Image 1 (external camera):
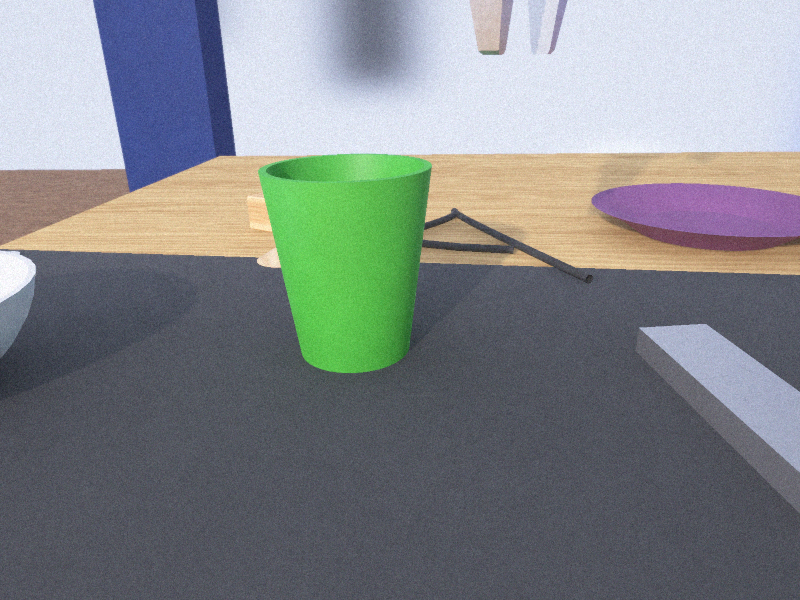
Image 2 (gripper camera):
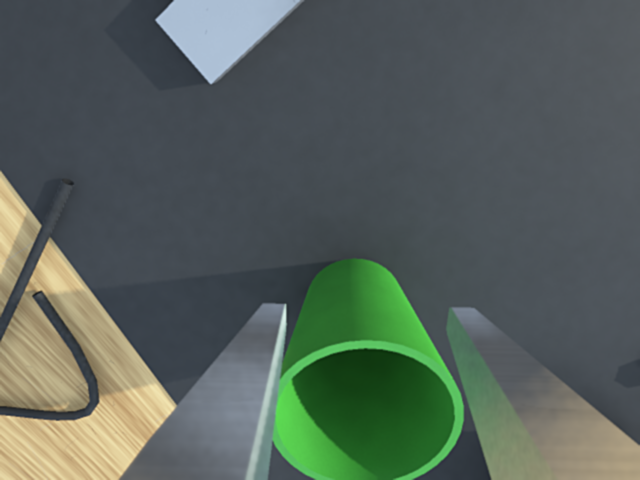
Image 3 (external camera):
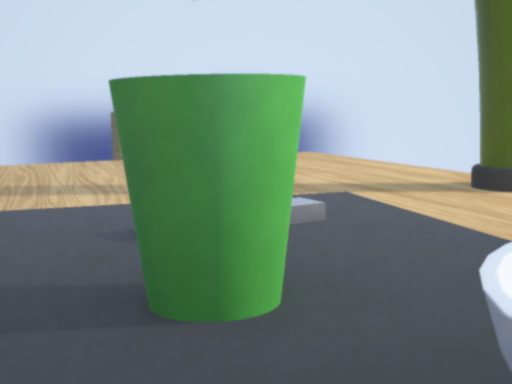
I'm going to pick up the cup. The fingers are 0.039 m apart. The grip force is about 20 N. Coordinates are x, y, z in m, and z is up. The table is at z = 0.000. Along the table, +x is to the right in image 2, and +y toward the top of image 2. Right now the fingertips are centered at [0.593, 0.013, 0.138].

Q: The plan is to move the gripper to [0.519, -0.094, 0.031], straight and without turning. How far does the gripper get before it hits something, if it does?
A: About 0.072 m

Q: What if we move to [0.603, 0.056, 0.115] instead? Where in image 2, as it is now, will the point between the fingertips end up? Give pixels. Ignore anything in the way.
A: [407, 116]

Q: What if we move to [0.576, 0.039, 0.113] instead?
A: [302, 181]
